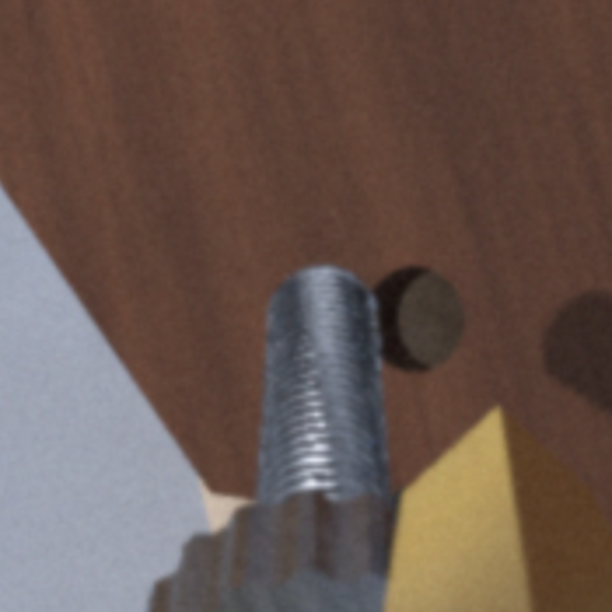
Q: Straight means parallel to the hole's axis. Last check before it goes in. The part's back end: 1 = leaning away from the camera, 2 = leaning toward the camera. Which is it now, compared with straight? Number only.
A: 2
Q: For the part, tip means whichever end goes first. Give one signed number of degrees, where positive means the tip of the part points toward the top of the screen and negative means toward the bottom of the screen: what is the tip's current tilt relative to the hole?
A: 23
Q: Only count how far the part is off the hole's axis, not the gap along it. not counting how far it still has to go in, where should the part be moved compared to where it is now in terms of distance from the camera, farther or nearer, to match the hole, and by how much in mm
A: farther, 3 mm
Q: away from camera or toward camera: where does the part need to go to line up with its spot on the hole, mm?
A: away from camera, 3 mm
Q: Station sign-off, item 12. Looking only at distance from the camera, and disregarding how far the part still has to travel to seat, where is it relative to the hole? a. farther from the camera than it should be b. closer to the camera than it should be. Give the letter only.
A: b
